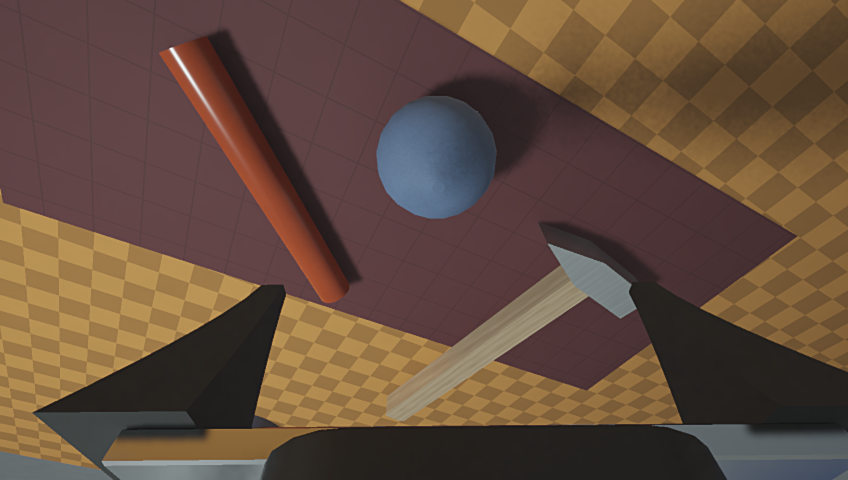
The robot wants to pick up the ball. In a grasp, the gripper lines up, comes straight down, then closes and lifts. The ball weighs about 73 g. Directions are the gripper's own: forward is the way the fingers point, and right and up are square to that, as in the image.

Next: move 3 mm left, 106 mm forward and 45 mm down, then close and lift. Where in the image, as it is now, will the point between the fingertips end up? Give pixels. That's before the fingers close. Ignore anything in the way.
(434, 217)

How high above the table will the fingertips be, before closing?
27 mm

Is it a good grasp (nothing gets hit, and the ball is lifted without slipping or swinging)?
No
